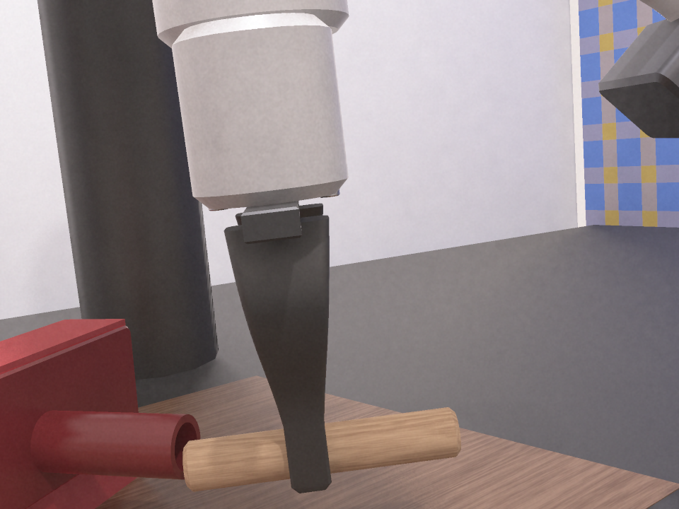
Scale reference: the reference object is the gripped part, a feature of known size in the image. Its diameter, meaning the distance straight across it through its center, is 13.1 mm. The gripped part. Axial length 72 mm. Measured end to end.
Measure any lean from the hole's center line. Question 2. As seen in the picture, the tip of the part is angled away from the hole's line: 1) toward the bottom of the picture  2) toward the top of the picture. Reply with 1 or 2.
1
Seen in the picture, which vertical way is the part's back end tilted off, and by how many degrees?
Up, 10°
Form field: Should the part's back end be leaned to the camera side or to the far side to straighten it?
The back end should be leaned 18° to the camera side.
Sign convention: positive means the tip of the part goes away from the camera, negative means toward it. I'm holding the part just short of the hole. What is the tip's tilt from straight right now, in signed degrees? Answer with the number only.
-18
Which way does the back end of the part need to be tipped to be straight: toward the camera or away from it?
The back end needs to be tipped toward the camera.
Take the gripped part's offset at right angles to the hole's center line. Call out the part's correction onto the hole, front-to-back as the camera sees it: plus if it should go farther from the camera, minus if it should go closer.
+9.1 mm
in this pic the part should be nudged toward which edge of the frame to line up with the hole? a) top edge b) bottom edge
a
